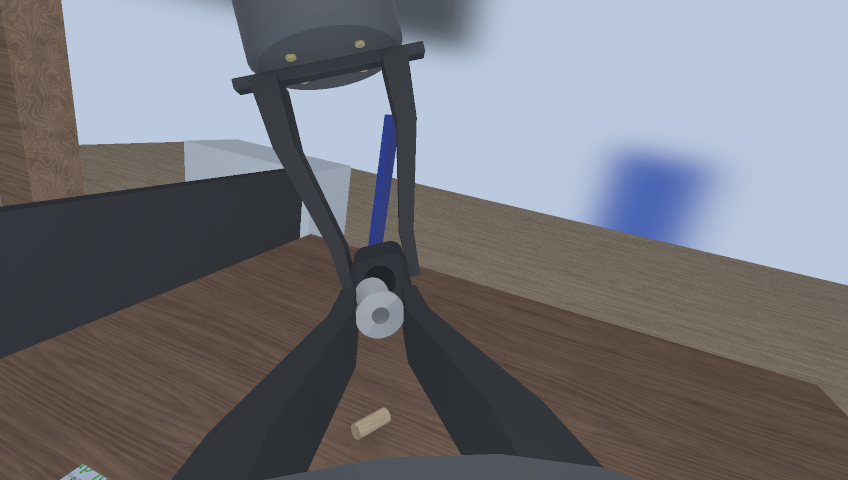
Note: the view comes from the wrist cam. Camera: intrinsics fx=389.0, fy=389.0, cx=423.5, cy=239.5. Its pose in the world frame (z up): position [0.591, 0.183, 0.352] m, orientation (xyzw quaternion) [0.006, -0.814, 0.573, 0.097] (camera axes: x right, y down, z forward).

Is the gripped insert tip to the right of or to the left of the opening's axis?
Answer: left
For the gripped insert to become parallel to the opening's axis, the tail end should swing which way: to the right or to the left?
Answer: left
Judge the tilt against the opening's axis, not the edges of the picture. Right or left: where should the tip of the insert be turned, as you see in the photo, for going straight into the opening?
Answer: right
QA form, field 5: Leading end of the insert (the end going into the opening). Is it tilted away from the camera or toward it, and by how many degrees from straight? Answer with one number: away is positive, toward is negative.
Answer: -4°
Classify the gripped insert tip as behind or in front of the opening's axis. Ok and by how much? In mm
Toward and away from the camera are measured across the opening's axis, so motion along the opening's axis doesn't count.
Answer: in front, 5.7 mm
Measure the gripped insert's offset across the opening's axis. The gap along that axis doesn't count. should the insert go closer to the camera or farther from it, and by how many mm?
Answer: farther from the camera, 5.7 mm
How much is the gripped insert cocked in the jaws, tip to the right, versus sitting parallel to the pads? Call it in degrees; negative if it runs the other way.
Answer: -9
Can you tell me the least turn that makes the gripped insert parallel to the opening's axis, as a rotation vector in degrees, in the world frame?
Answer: [2, 1, -9]
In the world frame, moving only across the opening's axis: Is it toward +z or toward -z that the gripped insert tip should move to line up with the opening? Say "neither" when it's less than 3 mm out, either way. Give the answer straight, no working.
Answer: -z
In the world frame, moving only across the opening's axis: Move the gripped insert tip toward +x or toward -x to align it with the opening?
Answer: -x
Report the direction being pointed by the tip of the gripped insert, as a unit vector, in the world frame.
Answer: [0.17, -0.98, -0.11]
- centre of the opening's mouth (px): (380, 281)
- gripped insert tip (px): (371, 292)
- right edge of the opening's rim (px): (396, 280)
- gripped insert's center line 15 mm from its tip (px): (377, 307)
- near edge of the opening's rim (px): (379, 265)
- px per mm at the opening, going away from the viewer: 1.9
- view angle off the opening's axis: 18°
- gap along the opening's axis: 33.8 mm
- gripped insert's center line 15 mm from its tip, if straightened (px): (371, 306)
